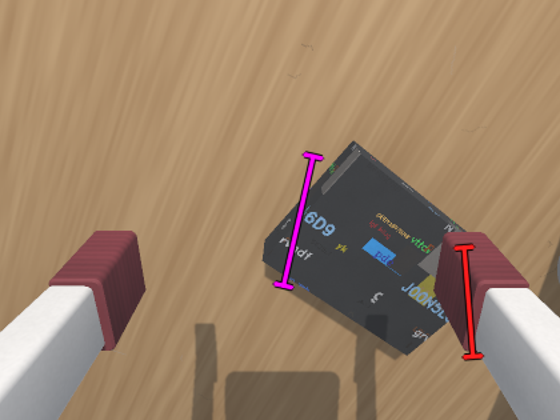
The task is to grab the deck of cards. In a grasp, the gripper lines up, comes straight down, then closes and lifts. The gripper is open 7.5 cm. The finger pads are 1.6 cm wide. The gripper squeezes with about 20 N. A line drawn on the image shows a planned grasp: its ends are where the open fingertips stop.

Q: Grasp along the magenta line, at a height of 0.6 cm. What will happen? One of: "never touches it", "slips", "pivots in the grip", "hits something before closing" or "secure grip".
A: slips
